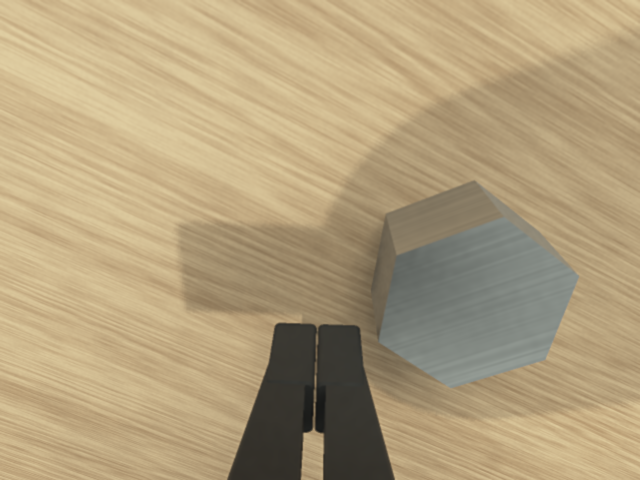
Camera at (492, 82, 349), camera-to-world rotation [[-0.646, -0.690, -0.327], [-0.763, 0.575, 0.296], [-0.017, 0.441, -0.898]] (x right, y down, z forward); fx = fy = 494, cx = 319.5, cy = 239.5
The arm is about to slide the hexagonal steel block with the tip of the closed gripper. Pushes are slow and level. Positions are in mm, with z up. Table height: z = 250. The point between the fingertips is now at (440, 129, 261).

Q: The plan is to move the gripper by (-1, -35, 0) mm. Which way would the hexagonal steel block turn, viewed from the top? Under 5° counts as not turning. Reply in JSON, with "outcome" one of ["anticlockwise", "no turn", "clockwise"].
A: {"outcome": "clockwise"}

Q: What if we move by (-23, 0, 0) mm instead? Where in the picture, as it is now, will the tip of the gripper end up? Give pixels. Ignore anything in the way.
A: (380, 407)

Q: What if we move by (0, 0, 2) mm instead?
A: (315, 350)

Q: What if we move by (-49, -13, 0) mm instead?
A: (485, 442)
